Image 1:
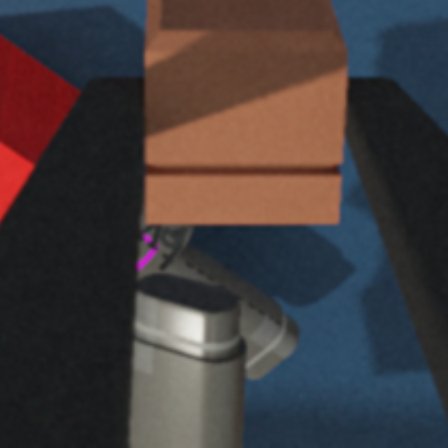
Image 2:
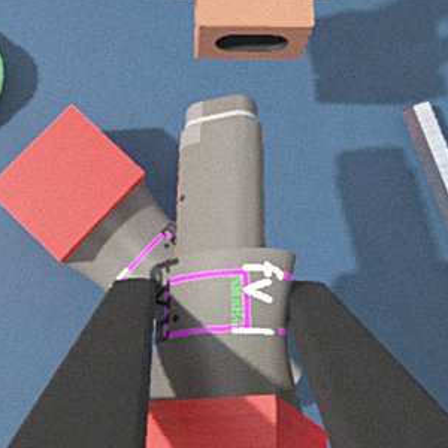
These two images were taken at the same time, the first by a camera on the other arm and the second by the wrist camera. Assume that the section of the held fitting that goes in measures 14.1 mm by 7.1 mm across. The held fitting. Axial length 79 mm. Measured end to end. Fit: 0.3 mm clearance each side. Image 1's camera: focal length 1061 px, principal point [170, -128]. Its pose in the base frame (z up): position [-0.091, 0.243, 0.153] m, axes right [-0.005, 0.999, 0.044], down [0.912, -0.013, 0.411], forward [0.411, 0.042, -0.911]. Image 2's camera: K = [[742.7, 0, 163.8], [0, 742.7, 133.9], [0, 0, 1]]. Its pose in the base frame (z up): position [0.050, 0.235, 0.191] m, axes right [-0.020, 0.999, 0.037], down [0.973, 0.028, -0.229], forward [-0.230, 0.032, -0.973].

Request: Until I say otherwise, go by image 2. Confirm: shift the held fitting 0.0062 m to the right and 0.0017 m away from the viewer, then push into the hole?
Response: No. Tilt the held fitting's tail end 12° away from the viewer, pivoting on its tip. Roll it 26° clockwise, as seen from its tail end. Then make that move, and guide it straight in.
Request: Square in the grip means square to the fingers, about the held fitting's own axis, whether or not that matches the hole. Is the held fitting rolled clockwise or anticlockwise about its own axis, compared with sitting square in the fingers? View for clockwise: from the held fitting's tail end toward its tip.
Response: Anticlockwise
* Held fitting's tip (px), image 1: [186, 292]
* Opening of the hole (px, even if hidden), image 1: [238, 187]
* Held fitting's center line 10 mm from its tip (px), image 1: [183, 367]
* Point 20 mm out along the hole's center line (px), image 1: [235, 322]
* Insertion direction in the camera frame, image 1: [0.00, -0.95, -0.30]
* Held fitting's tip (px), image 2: [221, 108]
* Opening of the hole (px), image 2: [251, 43]
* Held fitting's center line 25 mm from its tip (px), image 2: [220, 227]
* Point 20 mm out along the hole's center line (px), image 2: [254, 137]
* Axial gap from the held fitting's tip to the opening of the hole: 0.0144 m
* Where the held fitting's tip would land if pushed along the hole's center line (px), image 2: [220, 40]
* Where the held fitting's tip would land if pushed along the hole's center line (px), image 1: [187, 193]
